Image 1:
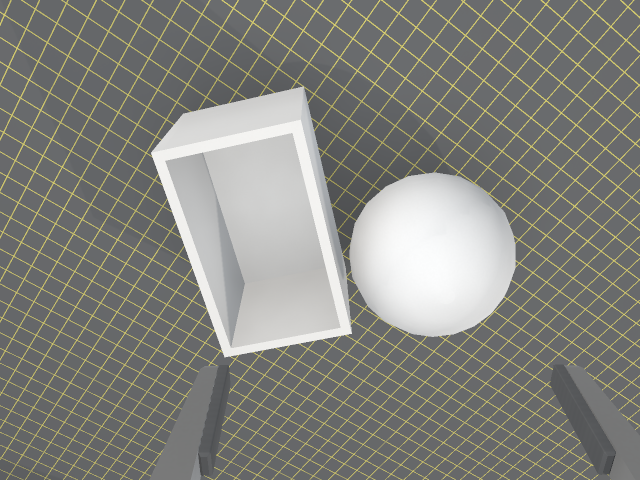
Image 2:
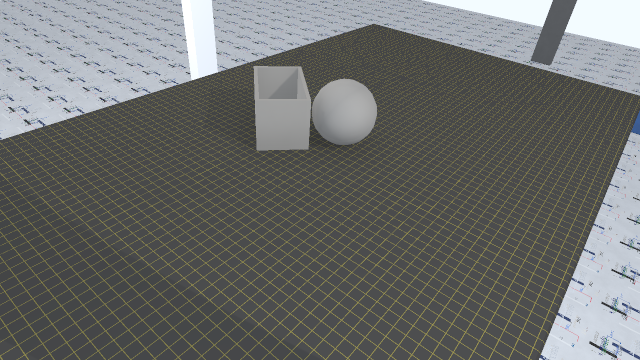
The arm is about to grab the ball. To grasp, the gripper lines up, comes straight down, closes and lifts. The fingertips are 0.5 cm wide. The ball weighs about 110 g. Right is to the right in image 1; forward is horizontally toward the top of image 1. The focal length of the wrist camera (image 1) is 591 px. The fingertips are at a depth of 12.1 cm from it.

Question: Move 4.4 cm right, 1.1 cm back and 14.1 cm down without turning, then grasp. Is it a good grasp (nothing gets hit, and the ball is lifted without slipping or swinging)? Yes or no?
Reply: No

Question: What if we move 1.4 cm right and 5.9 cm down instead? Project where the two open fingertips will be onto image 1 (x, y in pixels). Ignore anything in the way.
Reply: (303, 246) and (526, 246)
